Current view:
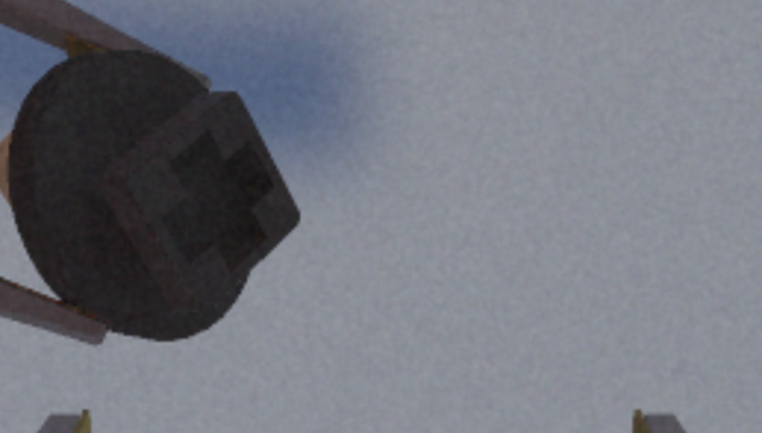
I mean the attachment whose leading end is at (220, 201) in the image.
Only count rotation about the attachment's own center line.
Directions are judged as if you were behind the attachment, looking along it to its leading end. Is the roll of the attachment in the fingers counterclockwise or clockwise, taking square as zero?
counterclockwise
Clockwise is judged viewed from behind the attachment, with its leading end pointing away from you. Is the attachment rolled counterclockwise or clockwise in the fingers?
counterclockwise
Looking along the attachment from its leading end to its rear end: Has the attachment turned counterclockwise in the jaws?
no
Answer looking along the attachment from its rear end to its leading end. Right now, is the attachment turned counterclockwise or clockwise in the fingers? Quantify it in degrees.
27 degrees counterclockwise
